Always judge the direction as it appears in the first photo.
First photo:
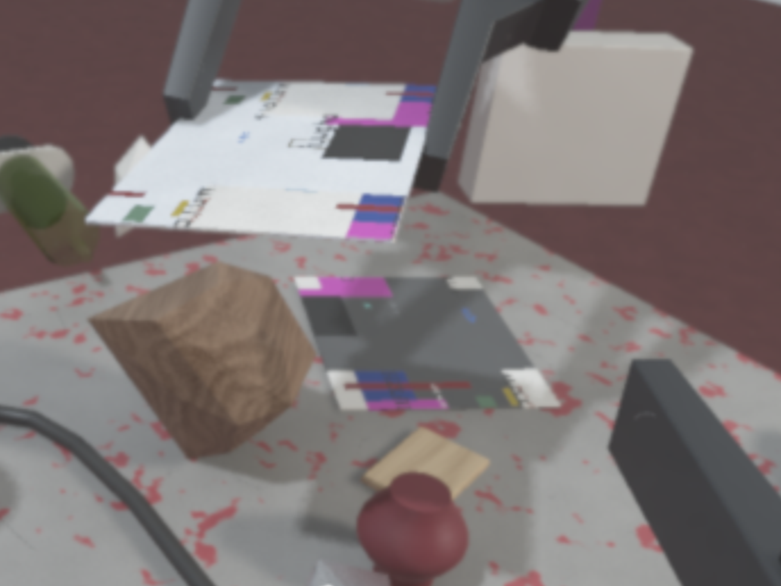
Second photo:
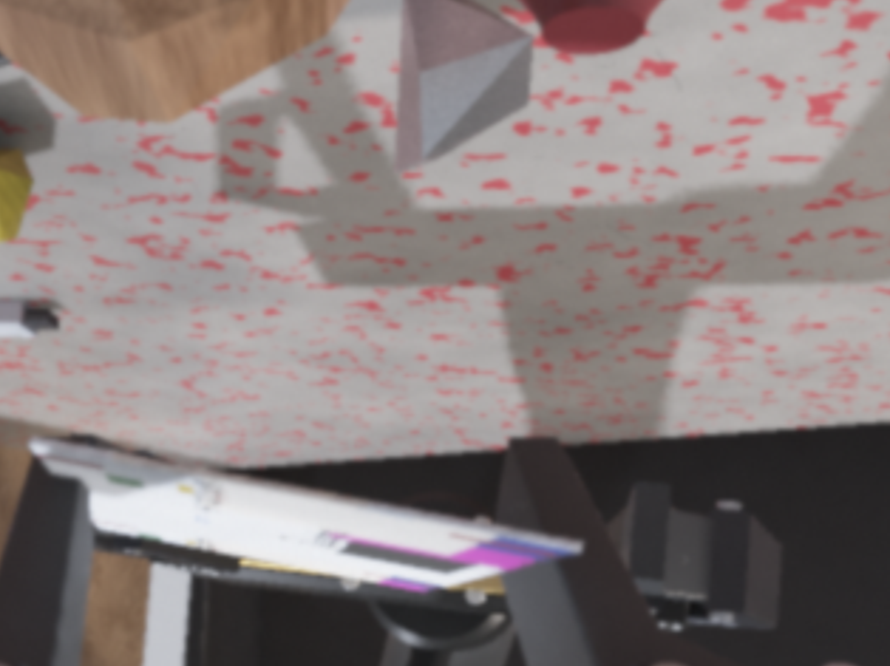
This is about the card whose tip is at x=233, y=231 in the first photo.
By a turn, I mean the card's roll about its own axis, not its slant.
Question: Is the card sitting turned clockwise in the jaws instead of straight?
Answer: No
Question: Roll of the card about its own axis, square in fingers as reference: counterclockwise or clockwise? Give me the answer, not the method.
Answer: Counterclockwise
